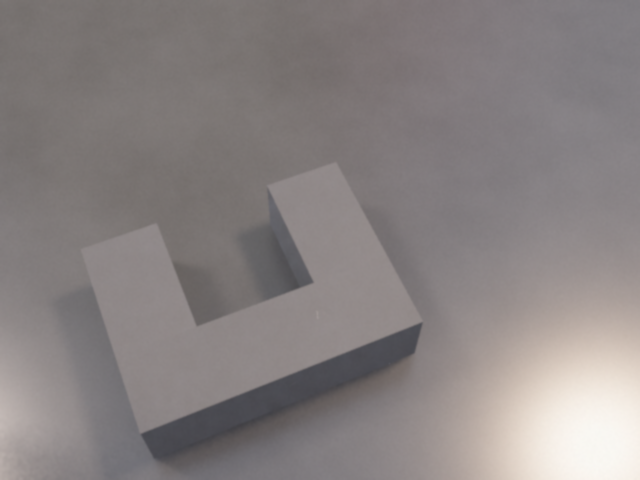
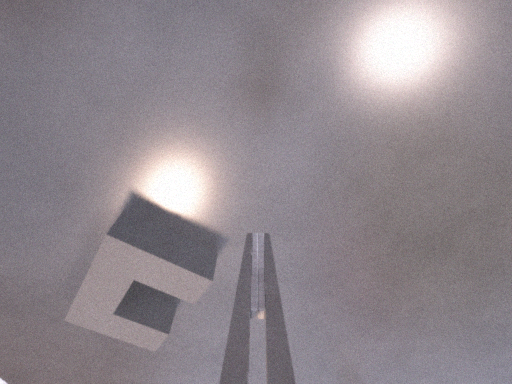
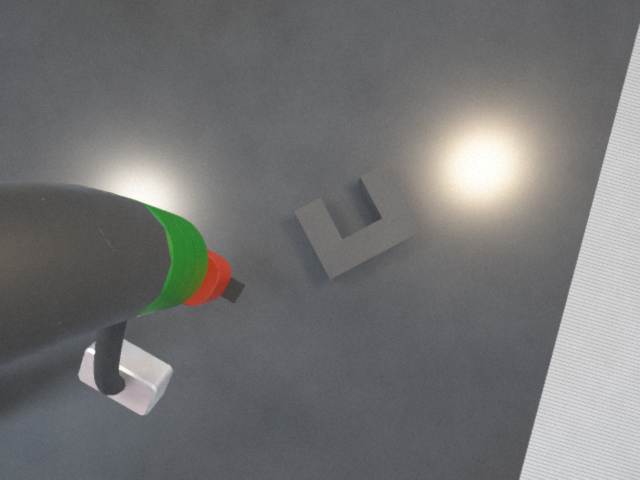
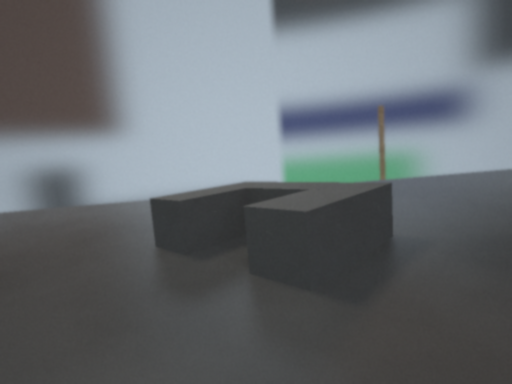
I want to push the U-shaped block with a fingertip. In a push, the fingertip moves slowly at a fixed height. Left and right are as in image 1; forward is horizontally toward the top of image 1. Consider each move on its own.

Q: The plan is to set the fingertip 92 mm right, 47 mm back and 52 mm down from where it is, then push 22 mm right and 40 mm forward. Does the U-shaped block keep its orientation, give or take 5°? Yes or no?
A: No

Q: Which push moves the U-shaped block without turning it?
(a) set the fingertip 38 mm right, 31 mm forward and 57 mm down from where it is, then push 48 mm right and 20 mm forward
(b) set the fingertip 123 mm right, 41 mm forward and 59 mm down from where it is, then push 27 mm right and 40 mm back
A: (b)

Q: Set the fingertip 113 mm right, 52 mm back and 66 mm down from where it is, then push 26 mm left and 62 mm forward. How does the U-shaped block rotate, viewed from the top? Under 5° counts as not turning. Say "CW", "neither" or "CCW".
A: CW

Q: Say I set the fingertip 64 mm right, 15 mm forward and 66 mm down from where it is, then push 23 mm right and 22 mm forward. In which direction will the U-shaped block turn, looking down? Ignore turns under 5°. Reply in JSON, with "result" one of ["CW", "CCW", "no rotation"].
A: {"result": "CW"}

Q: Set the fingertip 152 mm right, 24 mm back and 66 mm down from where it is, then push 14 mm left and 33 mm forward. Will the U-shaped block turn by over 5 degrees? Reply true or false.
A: false

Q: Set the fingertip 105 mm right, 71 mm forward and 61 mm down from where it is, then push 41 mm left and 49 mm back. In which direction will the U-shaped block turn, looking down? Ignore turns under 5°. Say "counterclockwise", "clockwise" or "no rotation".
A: counterclockwise

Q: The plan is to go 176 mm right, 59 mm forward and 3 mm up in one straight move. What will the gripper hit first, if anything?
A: Nothing

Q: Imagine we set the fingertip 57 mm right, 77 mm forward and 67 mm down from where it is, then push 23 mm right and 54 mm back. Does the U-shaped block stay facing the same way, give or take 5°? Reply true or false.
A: false

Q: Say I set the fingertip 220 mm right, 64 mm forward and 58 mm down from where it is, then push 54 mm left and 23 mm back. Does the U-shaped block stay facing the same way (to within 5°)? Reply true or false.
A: true
